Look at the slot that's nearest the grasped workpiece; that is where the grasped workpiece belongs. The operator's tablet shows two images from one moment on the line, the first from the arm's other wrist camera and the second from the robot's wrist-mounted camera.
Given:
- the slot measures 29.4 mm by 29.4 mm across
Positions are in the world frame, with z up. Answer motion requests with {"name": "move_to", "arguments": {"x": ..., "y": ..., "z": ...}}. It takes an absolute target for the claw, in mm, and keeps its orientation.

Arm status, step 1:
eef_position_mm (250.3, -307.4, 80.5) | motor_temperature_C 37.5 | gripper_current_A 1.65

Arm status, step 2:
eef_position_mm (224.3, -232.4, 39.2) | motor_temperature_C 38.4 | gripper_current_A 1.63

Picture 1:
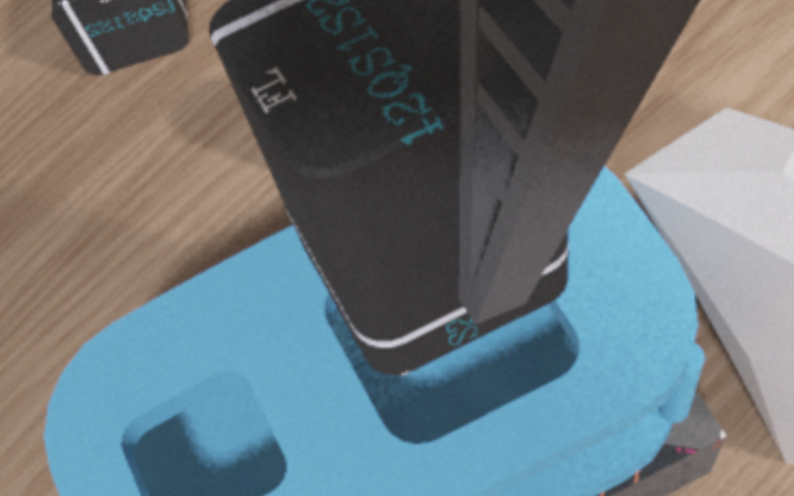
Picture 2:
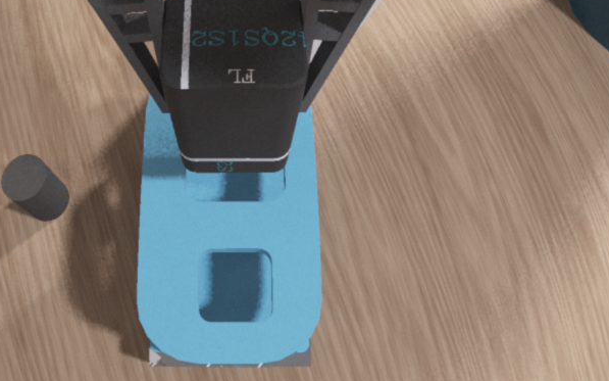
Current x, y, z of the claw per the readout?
(224.3, -232.4, 39.2)

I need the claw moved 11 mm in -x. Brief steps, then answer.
Now at (224.3, -232.4, 39.2)
Move by (-11.0, 0.0, 0.0)
x: 224.3 - 11.0 = 213.3
y: -232.4 + 0.0 = -232.4
z: 39.2 + 0.0 = 39.2
Final answer: {"name": "move_to", "arguments": {"x": 213.3, "y": -232.4, "z": 39.2}}

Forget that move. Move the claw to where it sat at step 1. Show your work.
Now at (224.3, -232.4, 39.2)
Move by (26.0, -75.0, 41.3)
x: 224.3 + 26.0 = 250.3
y: -232.4 - 75.0 = -307.4
z: 39.2 + 41.3 = 80.5
Final answer: {"name": "move_to", "arguments": {"x": 250.3, "y": -307.4, "z": 80.5}}
